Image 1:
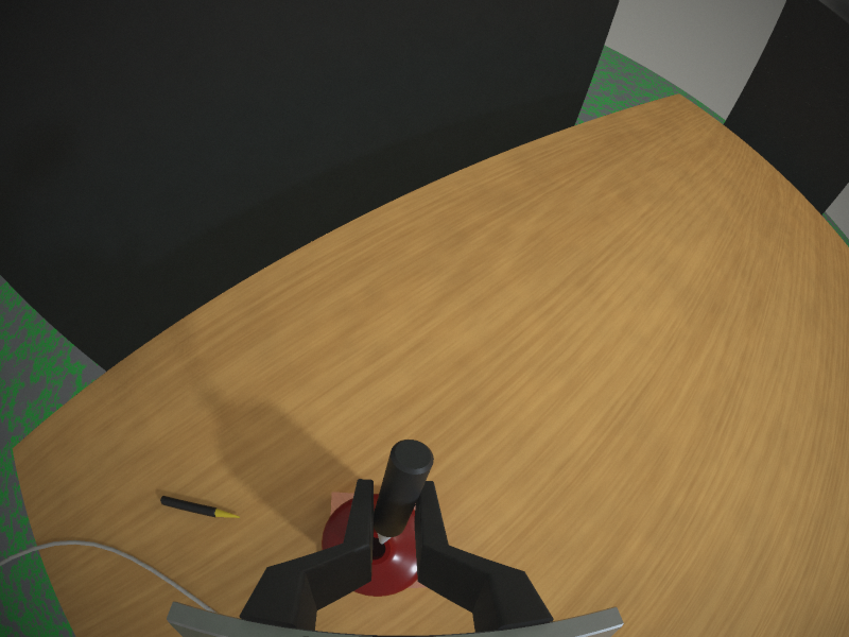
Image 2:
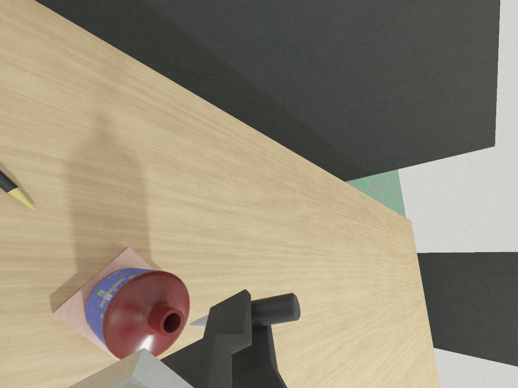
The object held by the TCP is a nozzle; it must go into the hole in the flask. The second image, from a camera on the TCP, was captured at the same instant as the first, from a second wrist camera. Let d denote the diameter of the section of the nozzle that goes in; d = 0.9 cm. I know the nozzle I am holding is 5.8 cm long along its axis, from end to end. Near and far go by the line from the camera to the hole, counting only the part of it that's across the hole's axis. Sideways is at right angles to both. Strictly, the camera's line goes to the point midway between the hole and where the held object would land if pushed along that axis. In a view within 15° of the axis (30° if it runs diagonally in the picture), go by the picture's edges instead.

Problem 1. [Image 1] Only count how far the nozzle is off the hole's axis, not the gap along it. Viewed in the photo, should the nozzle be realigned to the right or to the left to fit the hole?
Left
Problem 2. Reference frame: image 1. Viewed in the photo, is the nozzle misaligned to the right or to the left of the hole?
Right
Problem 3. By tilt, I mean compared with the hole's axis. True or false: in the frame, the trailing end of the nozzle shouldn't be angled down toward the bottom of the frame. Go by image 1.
False
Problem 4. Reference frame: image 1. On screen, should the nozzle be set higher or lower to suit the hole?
lower
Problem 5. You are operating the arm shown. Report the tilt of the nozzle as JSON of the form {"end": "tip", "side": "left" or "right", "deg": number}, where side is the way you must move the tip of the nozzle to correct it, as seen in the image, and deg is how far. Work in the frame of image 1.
{"end": "tip", "side": "right", "deg": 8}
